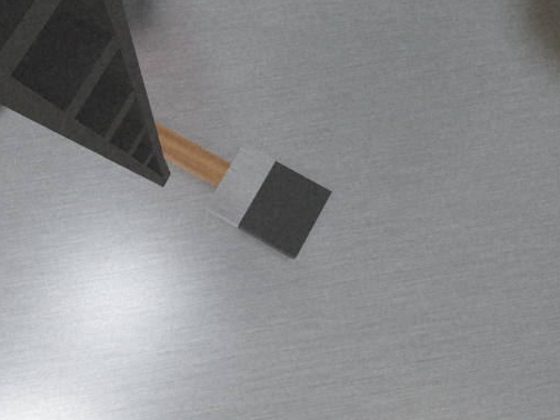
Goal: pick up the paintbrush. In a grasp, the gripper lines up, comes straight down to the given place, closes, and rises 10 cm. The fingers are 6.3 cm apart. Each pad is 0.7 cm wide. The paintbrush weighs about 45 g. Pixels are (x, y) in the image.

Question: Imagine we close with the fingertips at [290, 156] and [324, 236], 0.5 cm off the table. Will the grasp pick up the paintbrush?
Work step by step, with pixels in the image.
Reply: Way in: clear.
The fingers overlap it by 0.7 cm from their tips.
They meet a corner or a slope.
That's too steep for friction to hold.
Answer: No.
